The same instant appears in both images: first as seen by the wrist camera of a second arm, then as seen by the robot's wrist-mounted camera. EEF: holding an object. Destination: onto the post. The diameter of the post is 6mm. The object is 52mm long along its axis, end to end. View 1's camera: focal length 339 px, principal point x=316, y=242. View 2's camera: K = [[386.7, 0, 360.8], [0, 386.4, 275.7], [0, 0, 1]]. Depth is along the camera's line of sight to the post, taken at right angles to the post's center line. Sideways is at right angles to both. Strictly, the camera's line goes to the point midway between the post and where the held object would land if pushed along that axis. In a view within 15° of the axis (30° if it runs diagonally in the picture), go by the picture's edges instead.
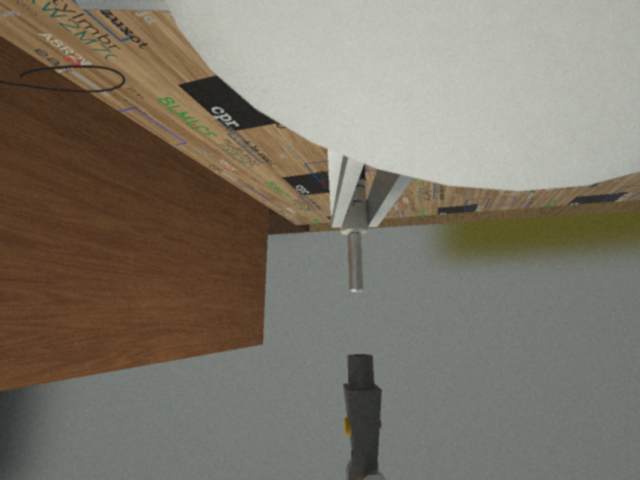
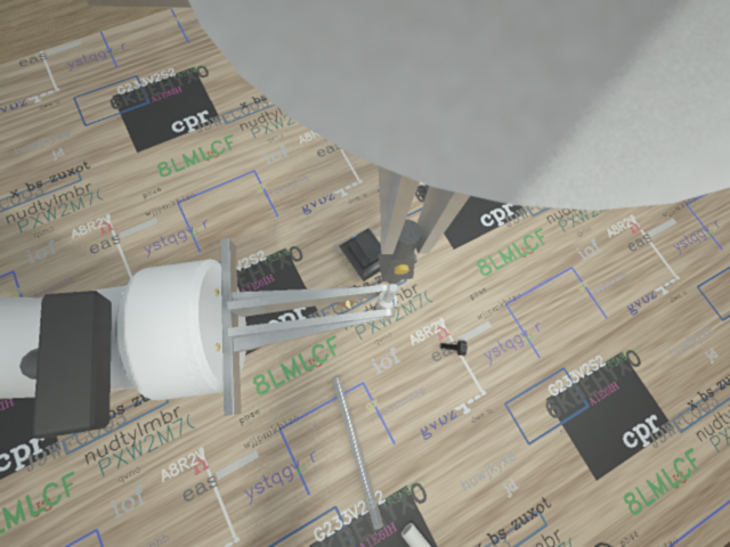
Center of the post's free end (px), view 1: x=356, y=291
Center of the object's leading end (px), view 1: x=360, y=355
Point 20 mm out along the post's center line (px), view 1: x=358, y=340
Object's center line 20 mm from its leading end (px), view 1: x=362, y=409
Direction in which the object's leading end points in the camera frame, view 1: [-0.02, -0.97, 0.23]
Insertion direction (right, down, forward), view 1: [-0.01, -0.98, 0.20]
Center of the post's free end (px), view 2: x=393, y=287
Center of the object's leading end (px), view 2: x=393, y=274
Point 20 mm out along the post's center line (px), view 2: x=398, y=277
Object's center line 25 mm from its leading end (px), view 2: x=399, y=257
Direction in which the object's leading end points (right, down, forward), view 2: [-0.03, 0.30, 0.95]
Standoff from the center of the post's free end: 25 mm
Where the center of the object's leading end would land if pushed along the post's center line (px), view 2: x=387, y=288
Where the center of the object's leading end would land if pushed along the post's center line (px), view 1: x=357, y=291

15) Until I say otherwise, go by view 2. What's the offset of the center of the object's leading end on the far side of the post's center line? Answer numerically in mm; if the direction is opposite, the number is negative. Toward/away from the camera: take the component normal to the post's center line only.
-2

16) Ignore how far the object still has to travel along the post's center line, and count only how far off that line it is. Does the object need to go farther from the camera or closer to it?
Farther from the camera, by 2 mm.

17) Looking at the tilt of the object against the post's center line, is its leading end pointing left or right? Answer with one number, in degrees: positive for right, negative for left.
1

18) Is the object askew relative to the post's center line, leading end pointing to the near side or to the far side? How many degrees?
Far side, 1°

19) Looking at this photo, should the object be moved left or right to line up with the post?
It should be moved right.

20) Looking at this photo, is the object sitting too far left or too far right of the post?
It's sitting too far left.
